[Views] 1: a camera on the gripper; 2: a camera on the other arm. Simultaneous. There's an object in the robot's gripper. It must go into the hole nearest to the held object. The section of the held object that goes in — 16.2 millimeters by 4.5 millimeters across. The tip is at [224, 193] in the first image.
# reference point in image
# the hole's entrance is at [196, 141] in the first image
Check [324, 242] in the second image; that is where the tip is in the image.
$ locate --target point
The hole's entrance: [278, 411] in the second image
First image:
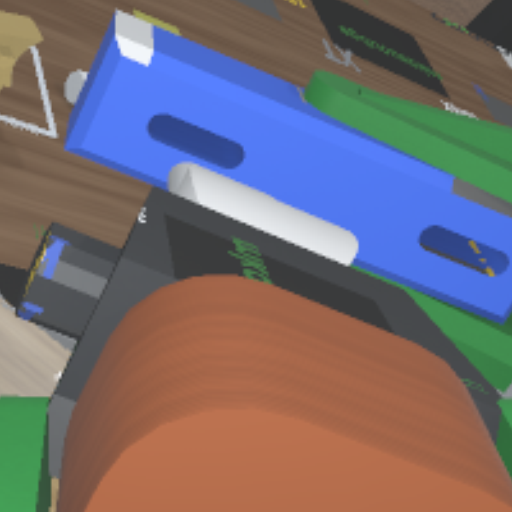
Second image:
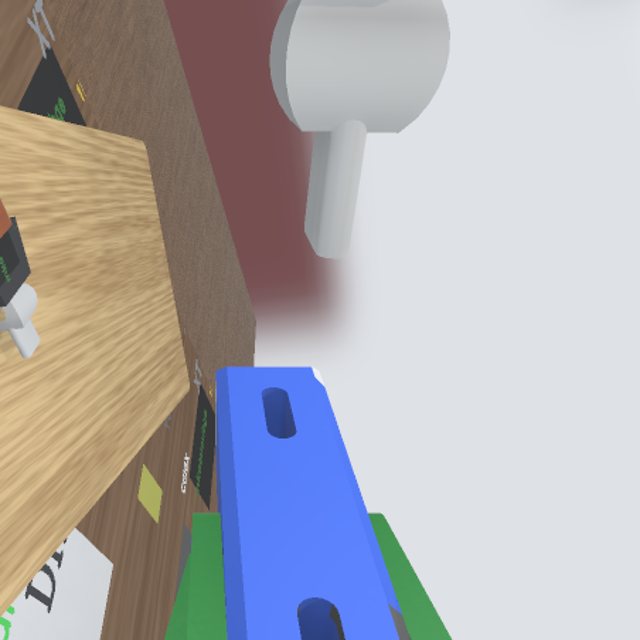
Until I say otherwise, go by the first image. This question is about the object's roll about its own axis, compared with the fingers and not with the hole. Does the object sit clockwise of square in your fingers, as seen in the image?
Yes

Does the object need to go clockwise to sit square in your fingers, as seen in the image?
No

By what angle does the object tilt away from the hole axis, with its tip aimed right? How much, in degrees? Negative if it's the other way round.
0

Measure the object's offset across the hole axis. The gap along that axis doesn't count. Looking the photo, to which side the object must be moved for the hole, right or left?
Left

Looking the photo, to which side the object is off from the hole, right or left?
Right

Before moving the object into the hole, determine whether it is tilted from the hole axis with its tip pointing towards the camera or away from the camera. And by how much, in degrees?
Away, 2°

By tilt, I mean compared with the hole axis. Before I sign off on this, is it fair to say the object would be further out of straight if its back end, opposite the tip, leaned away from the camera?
No

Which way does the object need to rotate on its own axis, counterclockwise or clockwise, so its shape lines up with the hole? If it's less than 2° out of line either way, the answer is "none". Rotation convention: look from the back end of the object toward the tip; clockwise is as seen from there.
none

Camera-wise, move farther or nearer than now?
Farther

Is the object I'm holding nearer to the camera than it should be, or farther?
It's nearer than it should be.

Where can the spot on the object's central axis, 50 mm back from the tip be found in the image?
[261, 407]

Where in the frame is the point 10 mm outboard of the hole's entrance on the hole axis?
[199, 165]

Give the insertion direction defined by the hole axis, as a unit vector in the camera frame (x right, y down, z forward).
[0.00, -0.42, 0.91]

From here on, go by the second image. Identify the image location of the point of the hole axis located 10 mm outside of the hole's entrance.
[282, 360]

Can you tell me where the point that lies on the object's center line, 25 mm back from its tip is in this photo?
[351, 38]

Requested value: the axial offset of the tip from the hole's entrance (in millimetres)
29.4 mm

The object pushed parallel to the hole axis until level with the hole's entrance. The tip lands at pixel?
[305, 412]

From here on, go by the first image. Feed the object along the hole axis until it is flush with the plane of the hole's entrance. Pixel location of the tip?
[210, 116]
